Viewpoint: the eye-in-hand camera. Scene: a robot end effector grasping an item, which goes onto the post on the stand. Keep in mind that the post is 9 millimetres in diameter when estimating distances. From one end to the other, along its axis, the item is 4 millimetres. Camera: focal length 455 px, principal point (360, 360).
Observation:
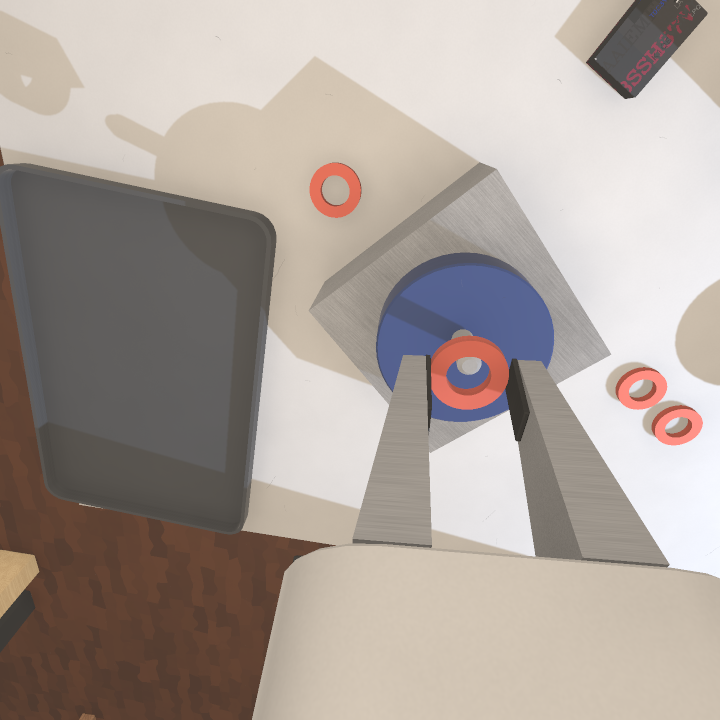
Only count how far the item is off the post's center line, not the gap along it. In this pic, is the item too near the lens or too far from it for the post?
Too near
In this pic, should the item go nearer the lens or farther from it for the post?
Farther
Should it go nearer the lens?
No
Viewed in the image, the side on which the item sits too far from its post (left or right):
Left
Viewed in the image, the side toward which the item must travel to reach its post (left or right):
Right
